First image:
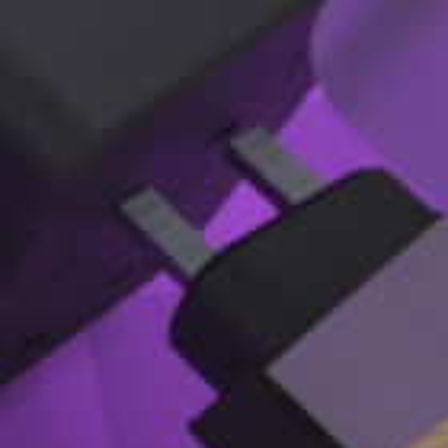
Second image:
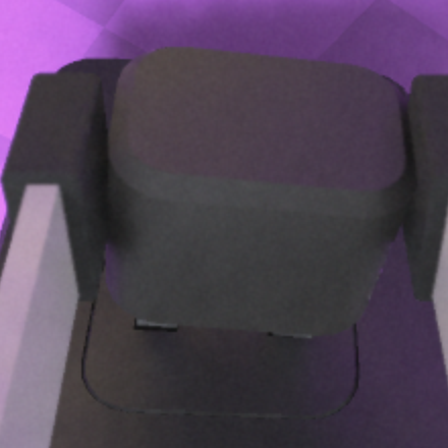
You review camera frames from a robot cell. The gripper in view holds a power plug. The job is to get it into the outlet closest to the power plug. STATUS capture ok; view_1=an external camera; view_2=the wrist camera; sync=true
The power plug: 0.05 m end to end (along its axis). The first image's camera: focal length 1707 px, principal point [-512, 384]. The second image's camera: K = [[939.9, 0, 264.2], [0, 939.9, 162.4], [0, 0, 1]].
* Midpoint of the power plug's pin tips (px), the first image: [184, 170]
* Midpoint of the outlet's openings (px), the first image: [175, 166]
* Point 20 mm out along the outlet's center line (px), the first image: [270, 256]
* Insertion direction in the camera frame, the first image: [-0.59, -0.73, 0.34]
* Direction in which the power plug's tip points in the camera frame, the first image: [-0.51, -0.73, 0.46]
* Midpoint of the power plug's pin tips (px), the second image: [225, 321]
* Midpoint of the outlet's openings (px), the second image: [223, 321]
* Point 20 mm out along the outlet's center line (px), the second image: [226, 240]
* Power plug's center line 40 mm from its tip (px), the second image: [257, 166]
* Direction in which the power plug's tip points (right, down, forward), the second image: [-0.14, 0.64, 0.76]
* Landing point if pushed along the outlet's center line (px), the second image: [225, 327]
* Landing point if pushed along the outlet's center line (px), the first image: [177, 163]
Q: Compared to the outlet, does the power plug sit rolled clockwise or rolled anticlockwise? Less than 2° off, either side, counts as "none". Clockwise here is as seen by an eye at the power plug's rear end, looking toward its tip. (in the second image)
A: none
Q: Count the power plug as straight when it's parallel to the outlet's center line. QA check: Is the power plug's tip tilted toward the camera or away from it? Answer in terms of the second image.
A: The tip is tilted 6° away from the camera.
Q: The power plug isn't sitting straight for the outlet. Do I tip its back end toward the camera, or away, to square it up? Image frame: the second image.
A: Away
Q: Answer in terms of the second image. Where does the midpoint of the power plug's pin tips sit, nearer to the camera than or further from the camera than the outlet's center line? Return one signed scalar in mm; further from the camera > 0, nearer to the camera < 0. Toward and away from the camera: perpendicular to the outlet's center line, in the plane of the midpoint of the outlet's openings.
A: -1.2
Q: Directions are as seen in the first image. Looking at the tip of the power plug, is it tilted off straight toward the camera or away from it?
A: Away
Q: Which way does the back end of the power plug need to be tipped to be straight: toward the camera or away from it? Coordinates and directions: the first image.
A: The back end needs to be tipped away from the camera.
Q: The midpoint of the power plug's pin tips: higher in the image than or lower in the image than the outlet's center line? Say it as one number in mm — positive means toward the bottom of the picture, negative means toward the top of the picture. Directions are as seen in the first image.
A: -0.5
